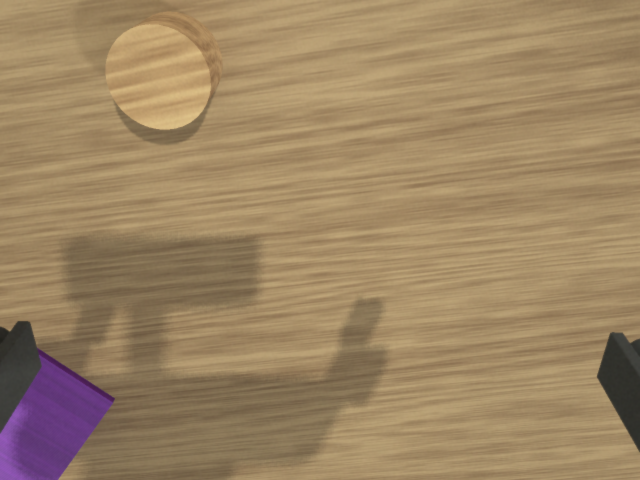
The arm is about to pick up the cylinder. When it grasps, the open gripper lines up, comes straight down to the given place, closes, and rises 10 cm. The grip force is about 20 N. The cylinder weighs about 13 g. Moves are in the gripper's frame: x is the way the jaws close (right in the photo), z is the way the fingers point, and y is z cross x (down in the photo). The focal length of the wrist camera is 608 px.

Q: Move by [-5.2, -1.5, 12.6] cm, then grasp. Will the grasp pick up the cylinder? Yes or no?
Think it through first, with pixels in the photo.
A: Open fingertips: [29, 71] and [312, 76]
Their height above the table: 1.0 cm
Way in: clear.
The fingers overlap it by 1.5 cm from their tips.
Width at the pads: 3.2 cm
Once gripped, the pads press on it head-on.
Weight: about 13 g
Center of mass: [167, 69], 0.2 cm horizontally from the middle of where it's gripped
The pads can hold that.
Answer: Yes

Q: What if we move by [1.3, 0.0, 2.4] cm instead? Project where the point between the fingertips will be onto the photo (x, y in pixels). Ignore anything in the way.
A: [385, 275]

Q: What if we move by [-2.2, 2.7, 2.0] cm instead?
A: [216, 385]
